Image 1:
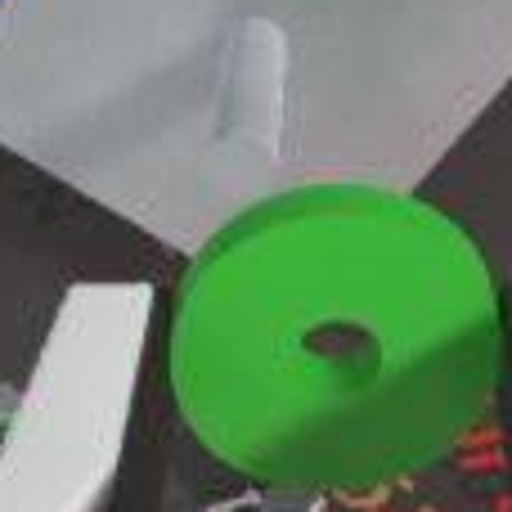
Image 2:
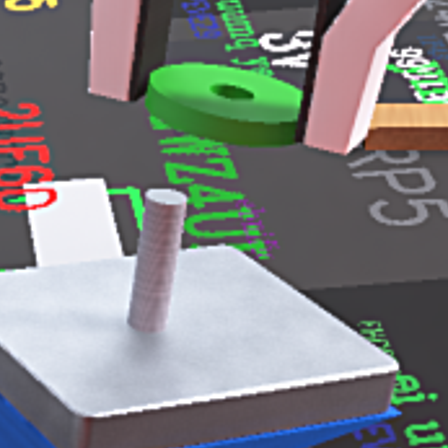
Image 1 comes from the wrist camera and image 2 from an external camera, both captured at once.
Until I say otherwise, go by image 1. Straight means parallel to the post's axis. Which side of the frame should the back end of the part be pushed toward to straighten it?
Left
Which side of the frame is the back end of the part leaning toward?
Right
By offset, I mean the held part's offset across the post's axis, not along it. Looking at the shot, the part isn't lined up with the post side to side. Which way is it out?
Right
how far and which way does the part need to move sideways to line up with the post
12.2 mm left
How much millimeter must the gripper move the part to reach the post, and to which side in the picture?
12.2 mm to the left
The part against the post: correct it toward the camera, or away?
toward the camera
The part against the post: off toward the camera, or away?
away
